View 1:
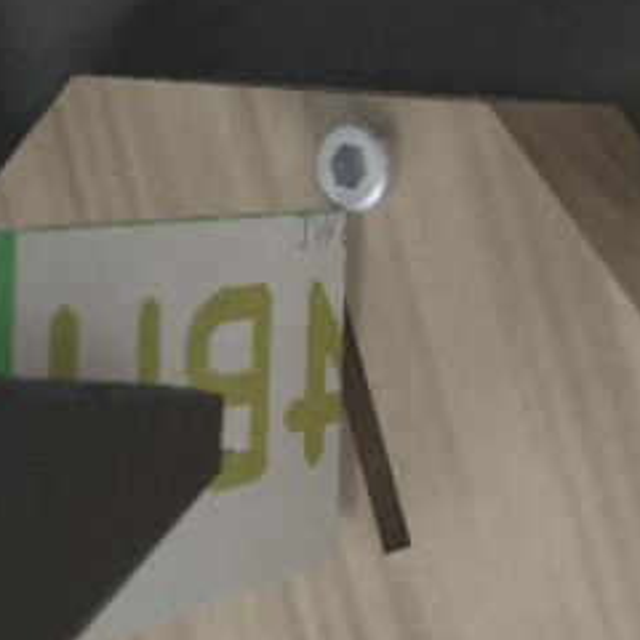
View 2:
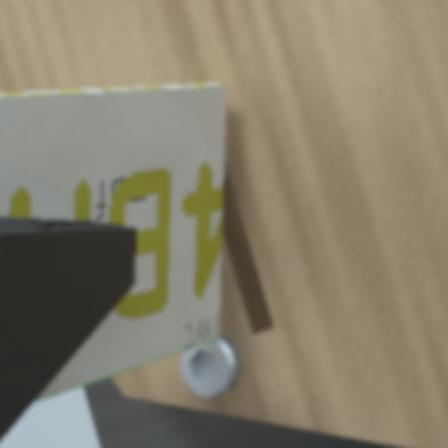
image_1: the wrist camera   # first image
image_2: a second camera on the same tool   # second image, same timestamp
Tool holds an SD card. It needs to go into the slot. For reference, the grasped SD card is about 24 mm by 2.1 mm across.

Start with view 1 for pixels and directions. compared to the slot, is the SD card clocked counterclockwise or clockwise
clockwise
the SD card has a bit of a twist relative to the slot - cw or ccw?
cw
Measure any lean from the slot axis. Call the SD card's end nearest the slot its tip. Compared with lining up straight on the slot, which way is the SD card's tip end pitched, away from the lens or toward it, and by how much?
Away from the lens, 5°
